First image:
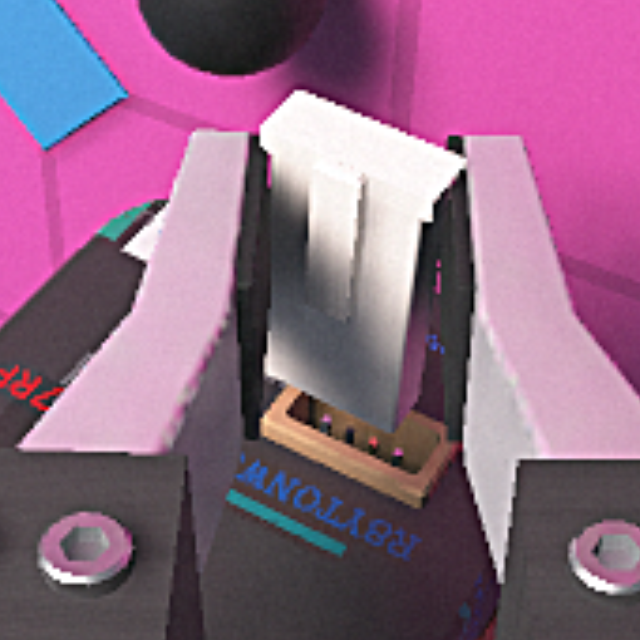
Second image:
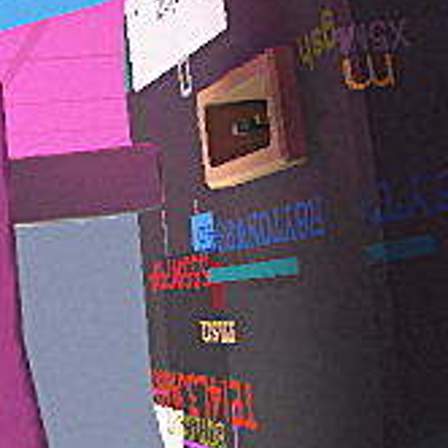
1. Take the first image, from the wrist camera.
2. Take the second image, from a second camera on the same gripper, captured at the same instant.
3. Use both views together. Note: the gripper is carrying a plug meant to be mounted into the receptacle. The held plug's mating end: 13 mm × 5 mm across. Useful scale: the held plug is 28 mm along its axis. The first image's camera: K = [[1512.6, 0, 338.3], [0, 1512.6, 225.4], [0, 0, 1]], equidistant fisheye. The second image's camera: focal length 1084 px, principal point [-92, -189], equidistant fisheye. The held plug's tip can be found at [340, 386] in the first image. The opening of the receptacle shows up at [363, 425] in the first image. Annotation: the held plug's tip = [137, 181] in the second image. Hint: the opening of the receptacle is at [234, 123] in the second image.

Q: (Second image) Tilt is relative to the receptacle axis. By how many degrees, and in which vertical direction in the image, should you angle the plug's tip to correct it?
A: 2° down
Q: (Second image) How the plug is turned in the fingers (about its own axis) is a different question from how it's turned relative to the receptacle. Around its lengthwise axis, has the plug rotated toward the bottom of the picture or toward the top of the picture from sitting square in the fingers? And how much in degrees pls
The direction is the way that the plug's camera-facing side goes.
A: down, 29 deg
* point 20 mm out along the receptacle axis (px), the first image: [387, 267]
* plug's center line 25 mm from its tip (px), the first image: [360, 169]
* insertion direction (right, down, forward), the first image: [-0.09, 0.74, 0.67]
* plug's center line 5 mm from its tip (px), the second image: [77, 189]
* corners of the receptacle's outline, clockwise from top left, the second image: [202, 105], [262, 70], [272, 145], [209, 169]
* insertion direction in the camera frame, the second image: [1.00, -0.01, 0.10]
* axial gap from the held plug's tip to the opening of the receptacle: 8.3 mm
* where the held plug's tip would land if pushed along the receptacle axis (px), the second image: [234, 172]
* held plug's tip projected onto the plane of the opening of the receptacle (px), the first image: [332, 447]
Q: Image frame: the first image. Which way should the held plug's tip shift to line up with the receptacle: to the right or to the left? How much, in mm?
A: right, 2.6 mm
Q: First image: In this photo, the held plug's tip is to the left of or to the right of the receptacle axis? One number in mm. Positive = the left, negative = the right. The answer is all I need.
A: 2.6
